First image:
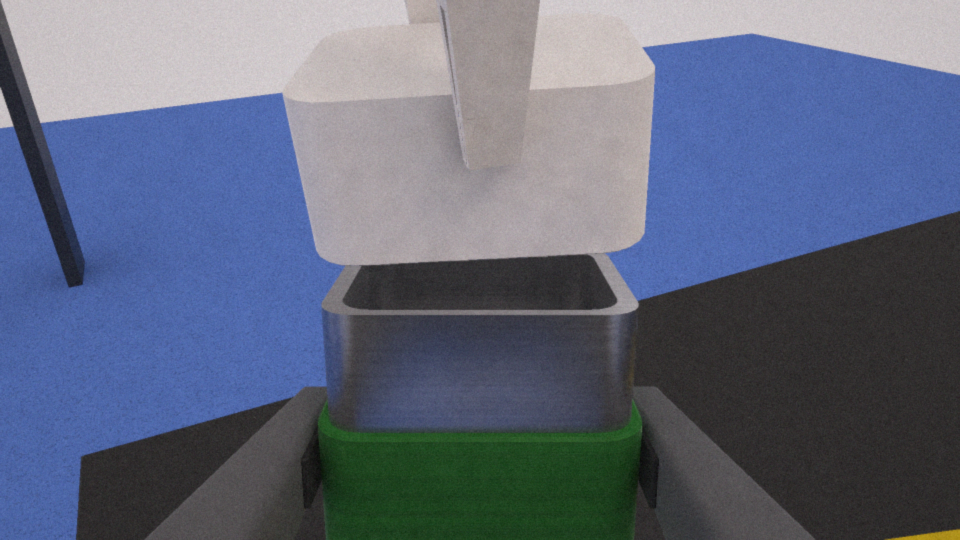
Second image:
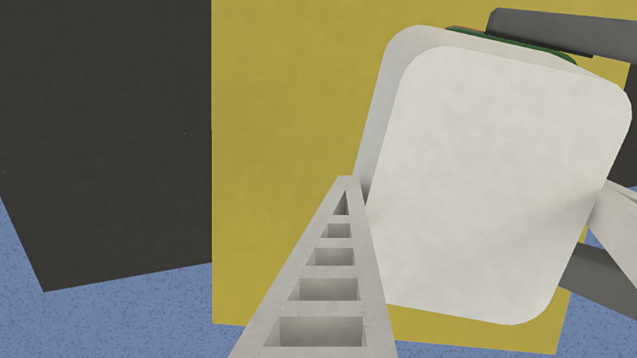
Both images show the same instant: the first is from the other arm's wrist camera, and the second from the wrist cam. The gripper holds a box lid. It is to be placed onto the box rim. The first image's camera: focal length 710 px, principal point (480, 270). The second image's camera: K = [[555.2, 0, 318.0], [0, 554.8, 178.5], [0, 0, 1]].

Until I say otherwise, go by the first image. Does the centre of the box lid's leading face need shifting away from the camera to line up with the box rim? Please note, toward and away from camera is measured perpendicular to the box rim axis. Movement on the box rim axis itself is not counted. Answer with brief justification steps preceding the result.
The first image: leading end at (479, 198), box rim at (480, 276)
The second image: leading end at (451, 152), box rim at (481, 148)
Let g be the gap along the axis, d the offset away from the first image's camera, and s the offset to the right in the first image
s ≈ -0.1 mm
In the first image it looks 15.4 mm out along the axis: 0.96 g + 0.29 d = 15.4
In the second image it looks -7.6 mm across the axis (right is positive): -0.92 d + 0.39 s = -7.6
Solving: g = 13.6 mm, d = 8.2 mm
=> No
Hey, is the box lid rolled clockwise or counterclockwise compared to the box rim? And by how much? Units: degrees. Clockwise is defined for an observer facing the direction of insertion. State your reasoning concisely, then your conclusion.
Across its leading end, its midline runs from (332, 206) to (629, 190)
Matched to the box rim, that would run from (332, 208) to (628, 189)
So it's rolled about 1° clockwise
=> Clockwise, 1°
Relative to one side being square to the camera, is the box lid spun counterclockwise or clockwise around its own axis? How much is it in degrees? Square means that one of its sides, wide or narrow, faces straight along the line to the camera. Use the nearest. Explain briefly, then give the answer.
Across its leading end, its midline runs from (332, 206) to (629, 190)
Square to the camera, that would run from (331, 209) to (628, 188)
So it's rolled about 2° clockwise
=> Clockwise, 2°
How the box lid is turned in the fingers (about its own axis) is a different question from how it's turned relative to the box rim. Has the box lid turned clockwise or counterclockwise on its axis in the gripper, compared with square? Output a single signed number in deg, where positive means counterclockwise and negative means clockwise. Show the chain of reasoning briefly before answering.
Across its leading end, its midline runs from (332, 206) to (629, 190)
Square in the fingers, that would run from (330, 221) to (620, 177)
So it's rolled about 12° clockwise
=> -12
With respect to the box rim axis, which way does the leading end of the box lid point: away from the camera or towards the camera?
Away
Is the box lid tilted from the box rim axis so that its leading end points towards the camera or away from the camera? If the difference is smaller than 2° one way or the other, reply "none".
Away
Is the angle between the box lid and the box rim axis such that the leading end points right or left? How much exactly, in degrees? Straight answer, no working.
Right, 4°
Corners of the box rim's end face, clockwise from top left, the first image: (356, 248), (603, 248), (646, 315), (313, 315)
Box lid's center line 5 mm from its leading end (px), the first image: (478, 175)
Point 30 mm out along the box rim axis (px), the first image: (480, 118)
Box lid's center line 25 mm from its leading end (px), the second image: (476, 192)
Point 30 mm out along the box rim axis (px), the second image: (484, 177)
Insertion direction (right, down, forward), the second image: [0.25, -0.27, 0.93]
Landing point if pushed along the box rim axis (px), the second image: (452, 141)
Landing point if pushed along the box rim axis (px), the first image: (479, 264)
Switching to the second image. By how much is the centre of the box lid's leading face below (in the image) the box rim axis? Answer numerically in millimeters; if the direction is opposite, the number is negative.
-1.7
